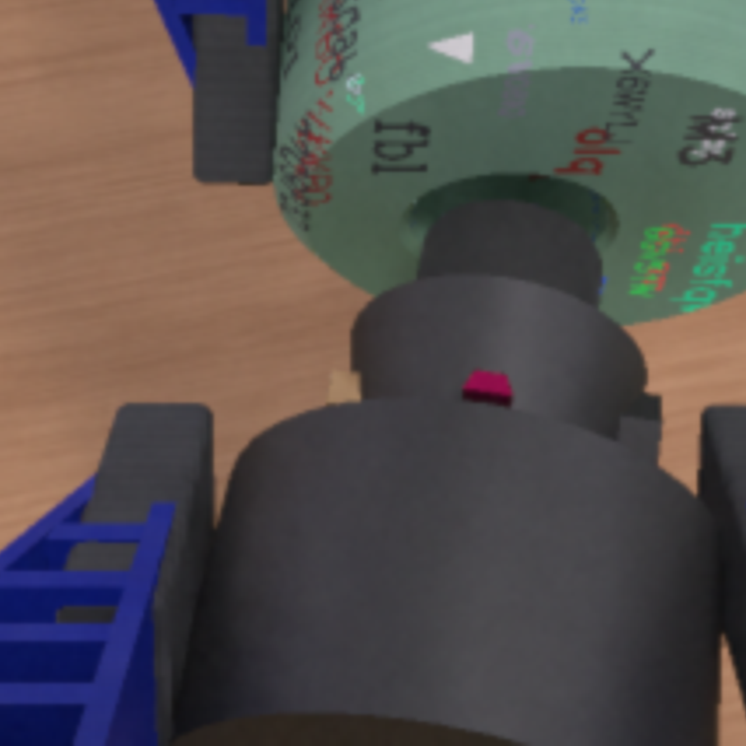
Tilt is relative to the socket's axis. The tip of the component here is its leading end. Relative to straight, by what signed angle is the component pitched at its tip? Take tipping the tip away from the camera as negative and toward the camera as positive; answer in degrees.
-7°
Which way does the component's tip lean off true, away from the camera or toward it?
Away
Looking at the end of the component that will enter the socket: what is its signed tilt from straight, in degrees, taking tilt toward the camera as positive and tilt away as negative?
-7°
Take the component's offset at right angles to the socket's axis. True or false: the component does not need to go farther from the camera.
False
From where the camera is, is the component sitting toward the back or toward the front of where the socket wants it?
front
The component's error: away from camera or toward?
Toward the camera.
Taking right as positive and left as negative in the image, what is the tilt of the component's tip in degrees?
9°
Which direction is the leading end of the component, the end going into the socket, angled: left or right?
right
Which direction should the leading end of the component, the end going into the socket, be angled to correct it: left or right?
left
